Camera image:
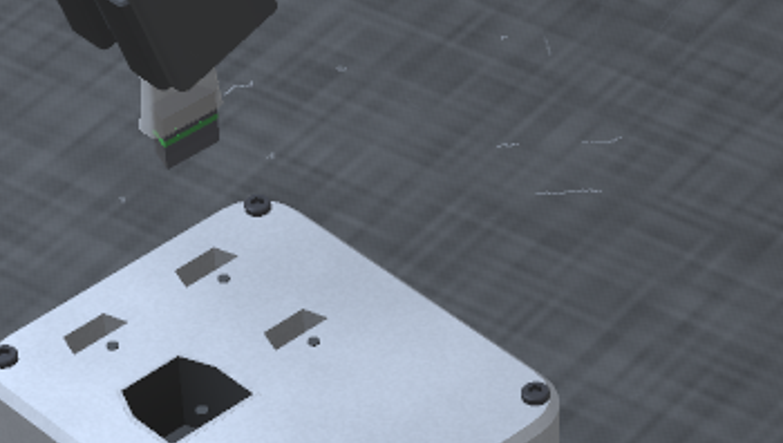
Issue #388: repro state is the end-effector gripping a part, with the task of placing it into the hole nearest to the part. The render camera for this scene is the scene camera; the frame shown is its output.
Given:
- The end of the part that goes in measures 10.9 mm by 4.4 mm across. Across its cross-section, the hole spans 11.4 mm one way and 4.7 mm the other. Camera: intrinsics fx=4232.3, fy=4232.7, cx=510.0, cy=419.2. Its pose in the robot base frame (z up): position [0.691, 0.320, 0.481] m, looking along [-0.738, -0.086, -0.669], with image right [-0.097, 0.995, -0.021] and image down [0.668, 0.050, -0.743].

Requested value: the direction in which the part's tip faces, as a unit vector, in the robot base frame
[0.02, 0.01, -1.00]

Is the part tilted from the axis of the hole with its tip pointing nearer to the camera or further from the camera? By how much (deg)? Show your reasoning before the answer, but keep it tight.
Tip at (184, 150)
10 mm back along its center line: (179, 99)
If it were straight, that would be at (180, 100)
The difference has a component of 1.0 px further from the camera
At about 3.86 px/mm, that's 1.0 / 3.86 = 0.3 mm
Its top leans asin(0.3 / 10) = 2° that way, so its tip points nearer to the camera
Answer: nearer, 2 deg

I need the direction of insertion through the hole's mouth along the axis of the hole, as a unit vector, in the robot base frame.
[0.00, 0.00, -1.00]

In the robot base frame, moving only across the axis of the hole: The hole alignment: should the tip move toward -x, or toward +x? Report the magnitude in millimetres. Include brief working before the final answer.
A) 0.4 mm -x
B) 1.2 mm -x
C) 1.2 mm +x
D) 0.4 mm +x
Move to the right ≈ 1.3 mm, along [-0.21, 0.98, 0.00]
Move further from the camera ≈ 0.9 mm, along [-0.98, -0.21, 0.00]
x: 1.3 × -0.21 + 0.9 × -0.98 = -1.2 mm
Answer: B

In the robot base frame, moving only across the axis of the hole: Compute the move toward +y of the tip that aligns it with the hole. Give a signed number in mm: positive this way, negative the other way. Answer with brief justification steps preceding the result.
Move to the right ≈ 1.3 mm, along [-0.21, 0.98, 0.00]
Move further from the camera ≈ 0.9 mm, along [-0.98, -0.21, 0.00]
y: 1.3 × 0.98 + 0.9 × -0.21 = 1.1 mm
Answer: 1.1
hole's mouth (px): (203, 265)
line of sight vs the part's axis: 53 deg
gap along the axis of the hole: 24.8 mm
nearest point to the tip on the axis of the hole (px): (192, 146)
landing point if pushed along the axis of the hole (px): (195, 269)
